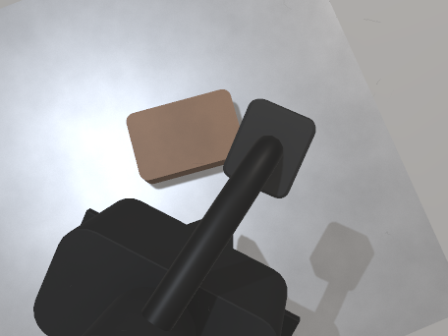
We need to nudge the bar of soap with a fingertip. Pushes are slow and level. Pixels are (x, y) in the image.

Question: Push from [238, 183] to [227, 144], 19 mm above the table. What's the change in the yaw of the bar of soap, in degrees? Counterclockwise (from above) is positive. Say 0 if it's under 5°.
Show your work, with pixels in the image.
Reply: In the image, it goes mostly up.
The center of mass is at [186, 137].
The push's line passes right of the center of mass.
Pushing up, right of the center of mass, turns it counterclockwise.
Answer: 14
